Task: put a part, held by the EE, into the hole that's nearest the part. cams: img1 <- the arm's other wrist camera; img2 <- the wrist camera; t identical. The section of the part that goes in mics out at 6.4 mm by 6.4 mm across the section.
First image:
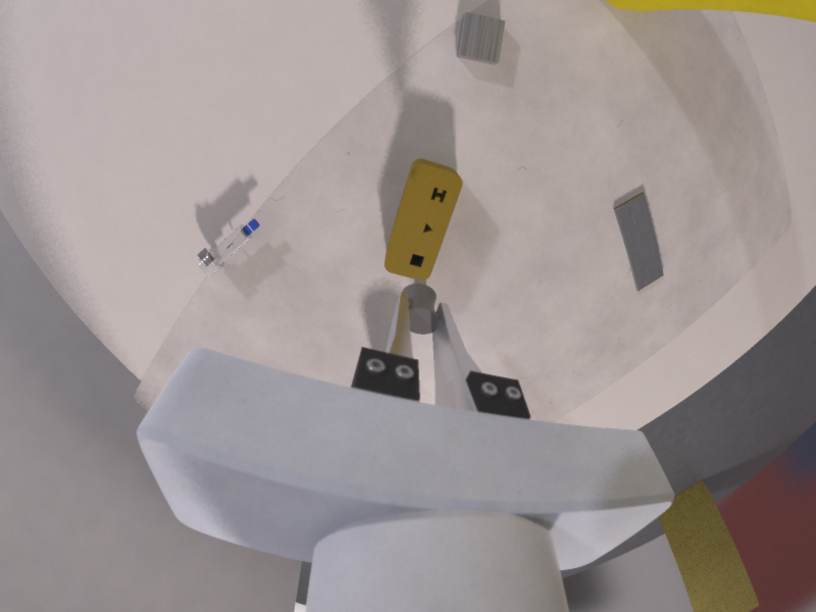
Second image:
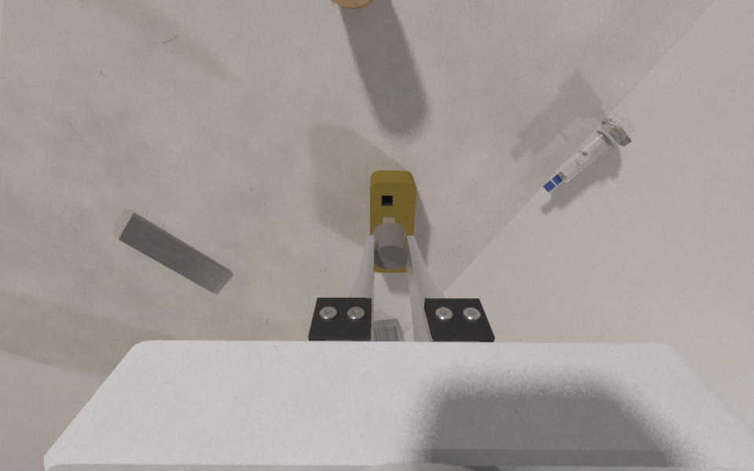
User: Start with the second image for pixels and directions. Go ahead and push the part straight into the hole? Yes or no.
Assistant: Yes. It's lined up and straight, so slide it straight in.
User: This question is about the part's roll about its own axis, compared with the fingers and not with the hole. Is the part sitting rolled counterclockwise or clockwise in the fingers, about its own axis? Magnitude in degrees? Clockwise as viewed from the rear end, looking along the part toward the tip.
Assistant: 0 deg
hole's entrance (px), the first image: [416, 260]
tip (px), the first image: [418, 283]
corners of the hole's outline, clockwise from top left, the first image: [413, 254], [424, 257], [420, 266], [409, 264]
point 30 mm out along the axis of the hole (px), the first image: [418, 283]
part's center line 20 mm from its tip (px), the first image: [419, 302]
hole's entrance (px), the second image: [387, 200]
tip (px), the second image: [388, 222]
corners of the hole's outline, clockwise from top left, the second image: [381, 195], [392, 196], [392, 205], [381, 205]
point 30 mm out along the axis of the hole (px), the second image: [388, 222]
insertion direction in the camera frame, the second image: [0.00, -0.50, 0.87]
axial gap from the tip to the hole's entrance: 2.99 cm
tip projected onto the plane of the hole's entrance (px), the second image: [387, 200]
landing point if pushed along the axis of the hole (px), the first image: [416, 260]
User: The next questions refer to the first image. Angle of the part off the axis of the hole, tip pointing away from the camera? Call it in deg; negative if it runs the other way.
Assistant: 0
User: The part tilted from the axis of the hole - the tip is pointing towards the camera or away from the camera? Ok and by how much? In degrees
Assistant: 0 deg
